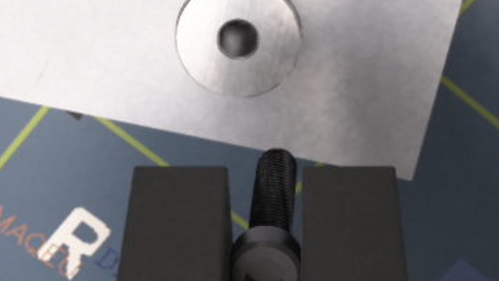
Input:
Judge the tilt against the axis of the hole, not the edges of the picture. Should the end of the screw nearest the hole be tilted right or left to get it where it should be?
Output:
left

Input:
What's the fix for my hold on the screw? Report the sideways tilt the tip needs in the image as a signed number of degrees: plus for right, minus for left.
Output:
-1.8°

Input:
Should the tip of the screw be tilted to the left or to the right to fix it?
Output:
The tip should be tilted to the left.

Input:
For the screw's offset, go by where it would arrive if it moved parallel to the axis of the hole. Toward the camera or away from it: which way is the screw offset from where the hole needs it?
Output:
Away

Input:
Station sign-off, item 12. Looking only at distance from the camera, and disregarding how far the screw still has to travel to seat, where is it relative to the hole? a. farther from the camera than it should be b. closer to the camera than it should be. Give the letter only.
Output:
a

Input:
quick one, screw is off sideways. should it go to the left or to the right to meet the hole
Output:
to the left

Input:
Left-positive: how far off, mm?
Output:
-6.6 mm
